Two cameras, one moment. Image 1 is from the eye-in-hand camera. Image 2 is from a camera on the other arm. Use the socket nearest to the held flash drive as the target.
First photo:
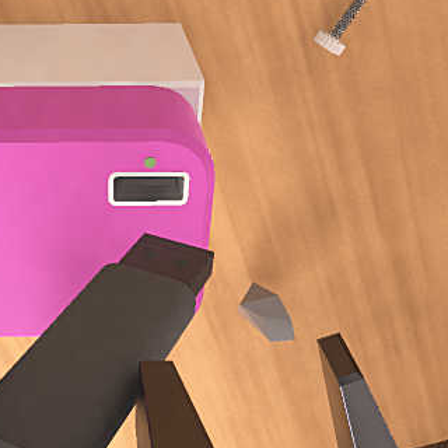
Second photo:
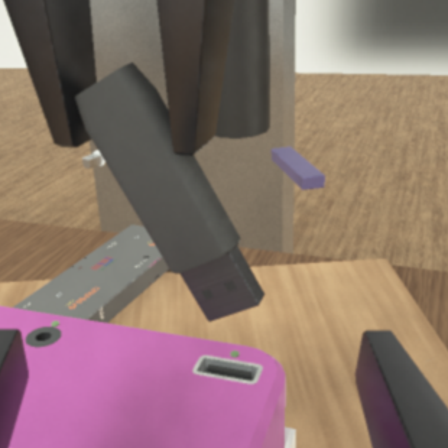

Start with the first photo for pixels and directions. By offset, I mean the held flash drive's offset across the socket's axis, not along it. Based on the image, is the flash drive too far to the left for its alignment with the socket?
No
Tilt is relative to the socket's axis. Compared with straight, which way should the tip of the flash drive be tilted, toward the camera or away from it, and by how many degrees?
Toward the camera, 8°
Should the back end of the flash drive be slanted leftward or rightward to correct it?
It should be slanted rightward.
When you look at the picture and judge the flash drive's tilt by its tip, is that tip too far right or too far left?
The tip is too far right.
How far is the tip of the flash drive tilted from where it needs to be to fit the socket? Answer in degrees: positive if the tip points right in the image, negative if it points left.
+27°
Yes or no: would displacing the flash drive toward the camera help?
Yes
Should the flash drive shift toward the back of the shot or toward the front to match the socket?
Toward the front
